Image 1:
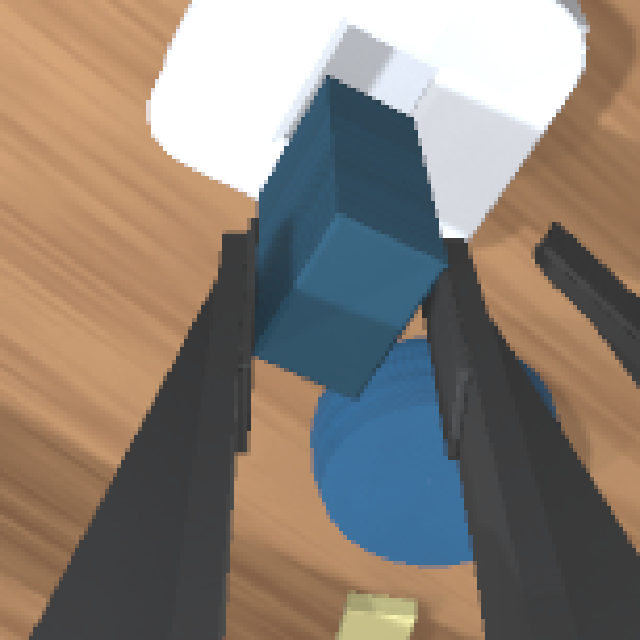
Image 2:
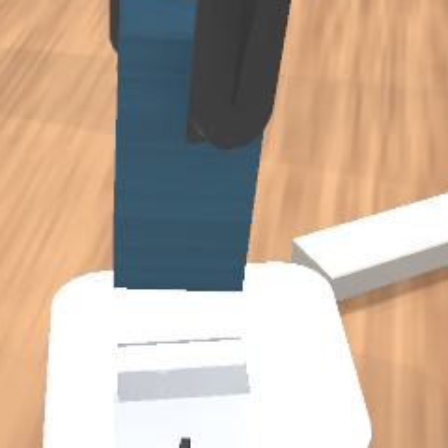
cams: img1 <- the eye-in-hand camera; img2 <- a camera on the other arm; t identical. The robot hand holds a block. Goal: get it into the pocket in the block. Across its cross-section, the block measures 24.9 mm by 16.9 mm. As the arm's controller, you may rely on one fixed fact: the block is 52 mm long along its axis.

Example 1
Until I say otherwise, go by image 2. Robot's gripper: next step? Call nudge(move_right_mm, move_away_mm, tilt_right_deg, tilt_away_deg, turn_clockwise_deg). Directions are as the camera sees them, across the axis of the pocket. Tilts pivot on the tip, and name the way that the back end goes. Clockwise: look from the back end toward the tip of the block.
nudge(0.4, -4.1, -6, 1, -1)
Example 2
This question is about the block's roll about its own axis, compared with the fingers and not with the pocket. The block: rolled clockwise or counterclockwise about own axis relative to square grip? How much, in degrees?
clockwise, 26°
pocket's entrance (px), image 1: [359, 106]
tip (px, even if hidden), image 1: [335, 154]
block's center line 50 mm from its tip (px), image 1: [347, 308]
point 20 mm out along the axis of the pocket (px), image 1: [357, 158]
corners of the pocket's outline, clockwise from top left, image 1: [349, 26], [439, 72], [369, 182], [282, 140]
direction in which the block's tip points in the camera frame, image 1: [0.05, -0.40, 0.91]
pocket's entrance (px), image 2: [182, 364]
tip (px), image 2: [175, 267]
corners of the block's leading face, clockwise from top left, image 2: [116, 243], [230, 247], [237, 292], [116, 288]
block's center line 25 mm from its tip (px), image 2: [184, 156]
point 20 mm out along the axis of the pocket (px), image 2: [178, 286]
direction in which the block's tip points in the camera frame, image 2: [-0.12, 0.75, 0.66]
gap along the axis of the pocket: 21.8 mm
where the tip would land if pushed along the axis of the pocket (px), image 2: [179, 352]
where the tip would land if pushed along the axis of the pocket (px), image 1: [339, 98]
